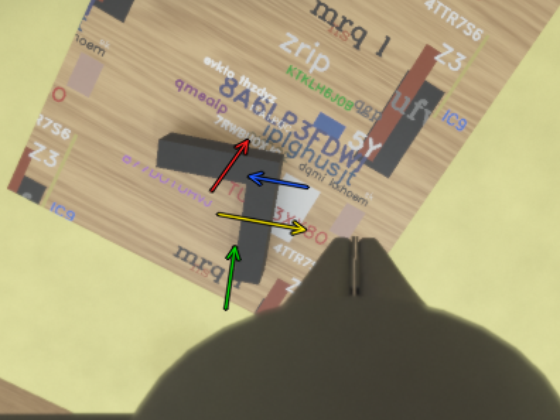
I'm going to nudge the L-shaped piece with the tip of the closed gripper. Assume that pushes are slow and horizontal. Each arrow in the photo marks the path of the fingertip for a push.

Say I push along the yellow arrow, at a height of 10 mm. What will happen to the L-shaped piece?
It slides, and turns counterclockwise by about 30° (seen from above).
